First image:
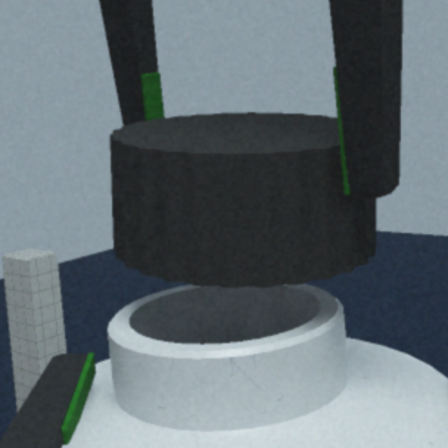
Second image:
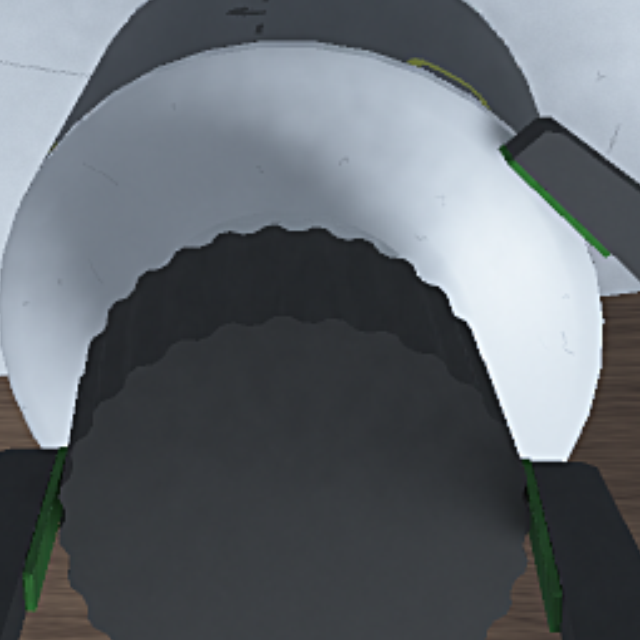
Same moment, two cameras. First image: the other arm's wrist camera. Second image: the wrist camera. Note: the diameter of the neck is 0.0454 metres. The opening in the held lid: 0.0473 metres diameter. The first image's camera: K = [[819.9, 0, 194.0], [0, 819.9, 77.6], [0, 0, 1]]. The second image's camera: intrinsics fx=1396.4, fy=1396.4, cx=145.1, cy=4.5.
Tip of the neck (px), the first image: (224, 310)
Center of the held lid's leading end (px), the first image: (243, 243)
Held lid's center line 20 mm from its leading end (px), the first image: (242, 143)
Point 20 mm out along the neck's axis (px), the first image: (215, 207)
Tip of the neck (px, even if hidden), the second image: (284, 408)
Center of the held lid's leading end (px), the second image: (282, 415)
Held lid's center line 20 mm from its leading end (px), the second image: (291, 514)
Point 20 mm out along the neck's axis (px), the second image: (276, 499)
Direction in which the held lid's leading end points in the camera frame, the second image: [0.04, -0.27, 0.96]
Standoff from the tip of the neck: 12 mm
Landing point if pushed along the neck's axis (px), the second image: (286, 366)
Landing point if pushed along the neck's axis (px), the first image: (249, 302)
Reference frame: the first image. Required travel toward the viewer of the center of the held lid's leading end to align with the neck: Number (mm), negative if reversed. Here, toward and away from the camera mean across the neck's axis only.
4
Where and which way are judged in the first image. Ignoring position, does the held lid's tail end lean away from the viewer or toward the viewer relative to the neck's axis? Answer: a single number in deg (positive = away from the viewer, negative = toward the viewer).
-4
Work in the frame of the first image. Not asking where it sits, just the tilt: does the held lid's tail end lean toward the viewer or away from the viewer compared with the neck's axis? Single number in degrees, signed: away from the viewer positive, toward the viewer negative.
-4
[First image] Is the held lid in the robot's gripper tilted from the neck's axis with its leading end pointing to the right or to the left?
Left
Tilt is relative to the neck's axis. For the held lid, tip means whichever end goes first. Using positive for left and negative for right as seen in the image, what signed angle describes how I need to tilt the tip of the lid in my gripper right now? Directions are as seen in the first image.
-4°
